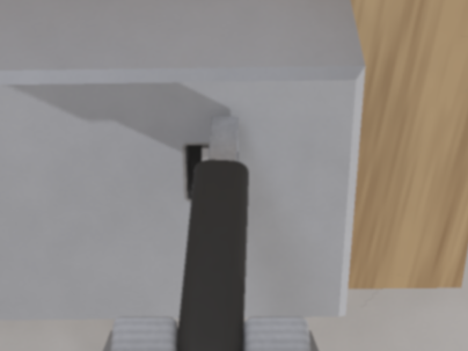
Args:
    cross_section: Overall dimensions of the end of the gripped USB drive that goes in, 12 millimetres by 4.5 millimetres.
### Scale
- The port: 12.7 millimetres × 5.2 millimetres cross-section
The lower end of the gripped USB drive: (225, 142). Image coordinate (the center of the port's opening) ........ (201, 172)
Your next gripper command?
Swing the gripped USB drive's back end 3° right and 2° closer to the camera, pivoting on its leading end. Move the gripped USB drive 0.41 cm left and 0.73 cm farther from the camera. Then guide it straight in.
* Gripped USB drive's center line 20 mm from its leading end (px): (218, 237)
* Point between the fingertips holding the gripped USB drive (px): (210, 337)
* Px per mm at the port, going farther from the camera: 4.4
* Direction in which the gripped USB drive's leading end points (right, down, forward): [0.06, -0.53, 0.85]
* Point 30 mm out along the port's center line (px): (198, 322)
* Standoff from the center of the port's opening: 0.05 cm
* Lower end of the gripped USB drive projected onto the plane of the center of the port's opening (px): (225, 140)
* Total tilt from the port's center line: 4°
